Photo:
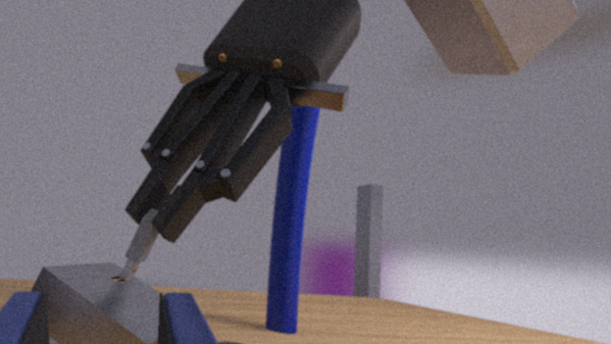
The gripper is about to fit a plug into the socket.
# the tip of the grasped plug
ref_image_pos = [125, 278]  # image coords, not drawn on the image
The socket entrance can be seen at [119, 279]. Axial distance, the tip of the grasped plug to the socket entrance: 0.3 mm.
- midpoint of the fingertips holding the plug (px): [148, 226]
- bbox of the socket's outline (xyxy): [110, 276, 127, 282]
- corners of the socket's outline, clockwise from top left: [110, 277], [120, 276], [127, 280], [117, 282]
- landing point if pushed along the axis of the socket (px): [125, 278]
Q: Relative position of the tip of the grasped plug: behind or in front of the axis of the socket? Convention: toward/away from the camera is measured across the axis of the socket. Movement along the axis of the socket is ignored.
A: behind
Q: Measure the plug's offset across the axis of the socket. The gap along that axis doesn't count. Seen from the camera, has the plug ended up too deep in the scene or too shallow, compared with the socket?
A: Too deep
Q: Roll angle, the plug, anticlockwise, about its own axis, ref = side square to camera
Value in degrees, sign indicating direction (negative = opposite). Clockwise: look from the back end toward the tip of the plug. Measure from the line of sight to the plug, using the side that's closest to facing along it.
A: -15
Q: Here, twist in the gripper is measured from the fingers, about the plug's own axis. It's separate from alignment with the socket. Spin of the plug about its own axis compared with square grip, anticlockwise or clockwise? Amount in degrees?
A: anticlockwise, 19°
